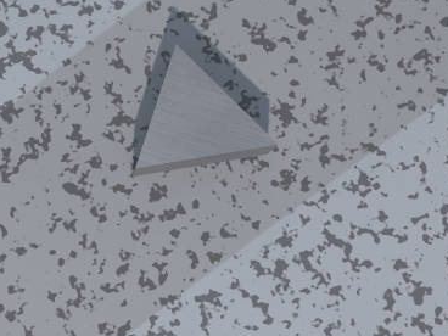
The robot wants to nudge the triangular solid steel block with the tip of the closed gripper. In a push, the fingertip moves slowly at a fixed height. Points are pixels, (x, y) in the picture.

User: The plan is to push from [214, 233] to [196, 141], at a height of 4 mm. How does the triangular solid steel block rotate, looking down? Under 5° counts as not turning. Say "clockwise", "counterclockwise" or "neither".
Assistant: neither
